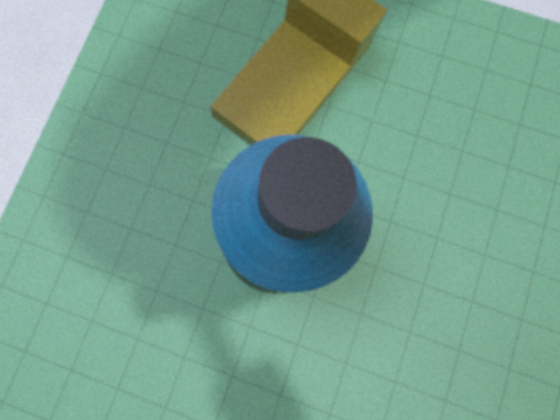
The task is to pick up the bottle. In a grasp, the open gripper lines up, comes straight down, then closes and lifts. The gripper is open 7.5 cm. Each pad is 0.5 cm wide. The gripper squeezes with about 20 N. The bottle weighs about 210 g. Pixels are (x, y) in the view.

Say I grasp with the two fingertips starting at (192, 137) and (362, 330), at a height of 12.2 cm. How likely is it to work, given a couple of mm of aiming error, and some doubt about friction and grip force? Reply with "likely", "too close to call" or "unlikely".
unlikely
